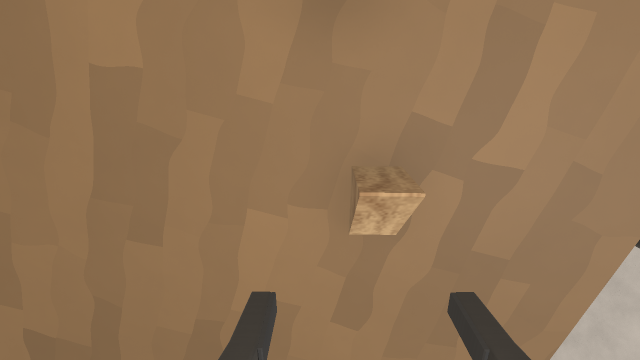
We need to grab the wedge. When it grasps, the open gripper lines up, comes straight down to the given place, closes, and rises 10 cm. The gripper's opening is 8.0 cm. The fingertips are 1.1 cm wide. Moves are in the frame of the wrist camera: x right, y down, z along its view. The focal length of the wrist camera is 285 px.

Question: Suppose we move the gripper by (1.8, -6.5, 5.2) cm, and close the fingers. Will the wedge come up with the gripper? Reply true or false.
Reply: true

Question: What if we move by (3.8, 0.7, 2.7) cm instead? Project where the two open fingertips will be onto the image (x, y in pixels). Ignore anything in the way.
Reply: (350, 293) and (493, 294)

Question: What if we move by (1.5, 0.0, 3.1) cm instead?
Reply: (309, 278) and (449, 278)

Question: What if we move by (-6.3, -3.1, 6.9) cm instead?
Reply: (202, 215) and (314, 215)
